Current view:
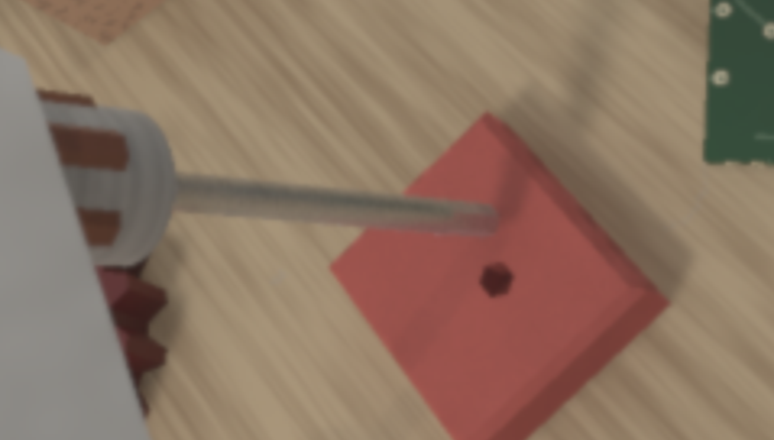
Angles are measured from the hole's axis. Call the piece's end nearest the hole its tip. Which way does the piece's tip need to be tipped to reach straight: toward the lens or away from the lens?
Away from the lens, by 6°.

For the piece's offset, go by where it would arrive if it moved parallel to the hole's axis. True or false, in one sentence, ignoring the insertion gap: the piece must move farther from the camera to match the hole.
False, it must not move farther from the camera.

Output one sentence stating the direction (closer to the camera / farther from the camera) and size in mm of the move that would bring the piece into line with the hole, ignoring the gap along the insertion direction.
Move it 3.1 mm closer to the camera.

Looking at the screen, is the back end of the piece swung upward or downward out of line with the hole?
downward

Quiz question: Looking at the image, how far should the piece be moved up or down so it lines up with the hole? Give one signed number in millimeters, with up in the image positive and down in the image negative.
-6.2 mm
